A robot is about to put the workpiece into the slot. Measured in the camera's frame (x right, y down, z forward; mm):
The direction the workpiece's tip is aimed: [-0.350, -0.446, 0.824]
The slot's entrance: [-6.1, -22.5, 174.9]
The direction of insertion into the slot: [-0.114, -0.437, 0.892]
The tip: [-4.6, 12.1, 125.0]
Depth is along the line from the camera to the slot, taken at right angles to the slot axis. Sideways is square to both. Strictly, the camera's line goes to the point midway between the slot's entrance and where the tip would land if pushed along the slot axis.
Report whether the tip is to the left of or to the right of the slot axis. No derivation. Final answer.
Left
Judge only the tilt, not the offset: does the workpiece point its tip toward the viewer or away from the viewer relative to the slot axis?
Toward
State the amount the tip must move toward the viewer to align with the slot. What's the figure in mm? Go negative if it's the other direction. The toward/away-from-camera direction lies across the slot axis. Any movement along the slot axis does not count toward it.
8.0
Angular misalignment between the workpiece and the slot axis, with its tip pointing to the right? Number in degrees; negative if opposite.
-13.3
